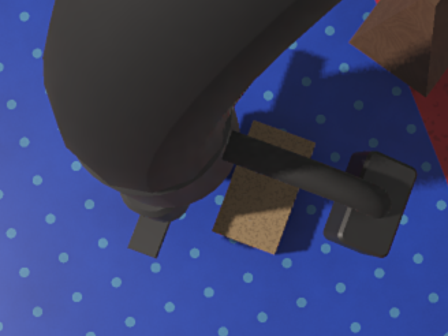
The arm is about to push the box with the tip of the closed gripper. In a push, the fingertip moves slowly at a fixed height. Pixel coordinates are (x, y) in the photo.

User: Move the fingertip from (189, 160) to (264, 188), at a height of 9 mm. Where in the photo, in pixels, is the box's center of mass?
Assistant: (264, 188)

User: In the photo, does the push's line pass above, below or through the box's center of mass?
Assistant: Through it

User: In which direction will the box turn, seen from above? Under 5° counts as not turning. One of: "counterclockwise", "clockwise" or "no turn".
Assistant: no turn
